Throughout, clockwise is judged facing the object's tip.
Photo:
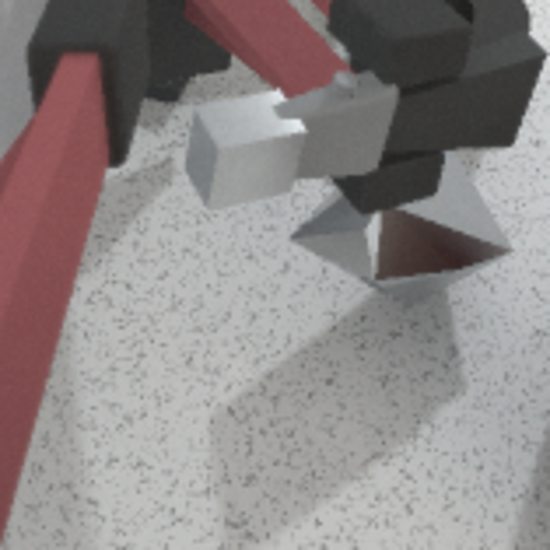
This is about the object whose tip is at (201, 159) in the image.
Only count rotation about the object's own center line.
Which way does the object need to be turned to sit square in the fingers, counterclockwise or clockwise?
counterclockwise
